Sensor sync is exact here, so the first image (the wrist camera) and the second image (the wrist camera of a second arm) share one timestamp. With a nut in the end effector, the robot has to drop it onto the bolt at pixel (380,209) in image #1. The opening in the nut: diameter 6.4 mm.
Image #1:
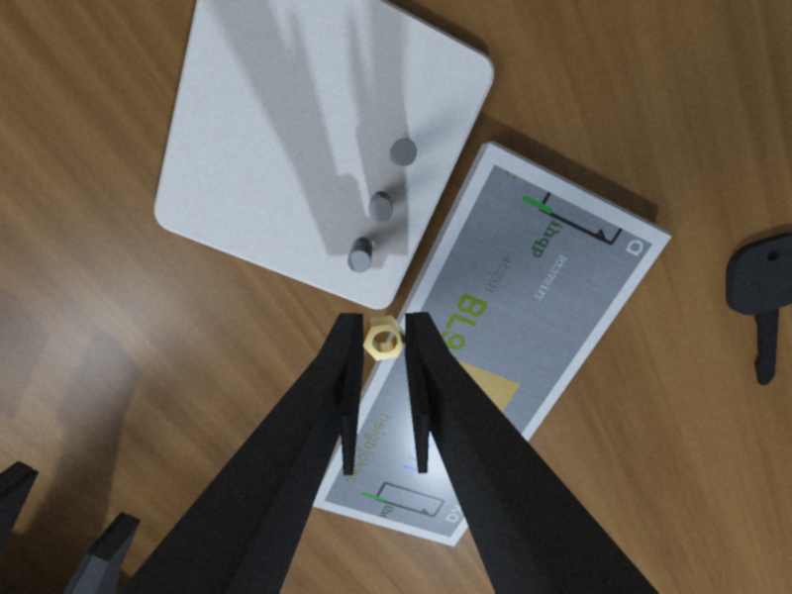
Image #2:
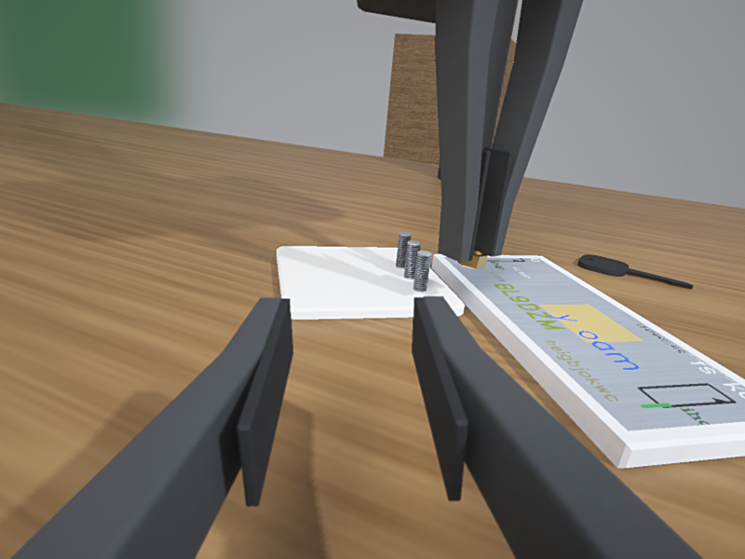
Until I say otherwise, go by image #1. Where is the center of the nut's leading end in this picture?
[382, 332]
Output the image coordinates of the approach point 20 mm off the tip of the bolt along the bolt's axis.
[379, 224]
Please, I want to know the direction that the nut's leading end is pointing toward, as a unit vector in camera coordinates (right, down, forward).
[-0.14, -0.38, 0.91]
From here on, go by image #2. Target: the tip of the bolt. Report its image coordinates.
[414, 242]
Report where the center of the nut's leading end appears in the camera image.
[469, 264]
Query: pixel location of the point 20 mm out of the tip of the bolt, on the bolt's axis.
[420, 196]
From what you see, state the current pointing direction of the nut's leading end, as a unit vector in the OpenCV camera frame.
[-0.19, 0.93, 0.33]
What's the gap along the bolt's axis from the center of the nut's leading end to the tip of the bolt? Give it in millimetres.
0.6 mm
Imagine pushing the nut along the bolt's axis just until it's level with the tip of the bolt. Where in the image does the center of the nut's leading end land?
[469, 266]
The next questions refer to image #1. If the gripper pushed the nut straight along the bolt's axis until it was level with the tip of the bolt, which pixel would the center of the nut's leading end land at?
[382, 331]
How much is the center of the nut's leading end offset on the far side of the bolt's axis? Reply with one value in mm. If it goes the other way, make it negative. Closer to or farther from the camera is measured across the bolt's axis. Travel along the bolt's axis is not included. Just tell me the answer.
+31.6
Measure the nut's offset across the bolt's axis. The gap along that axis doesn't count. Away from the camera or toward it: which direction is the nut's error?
Away from the camera.
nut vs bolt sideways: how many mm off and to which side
0.8 mm, right
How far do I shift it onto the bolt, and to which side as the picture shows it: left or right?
0.8 mm to the left
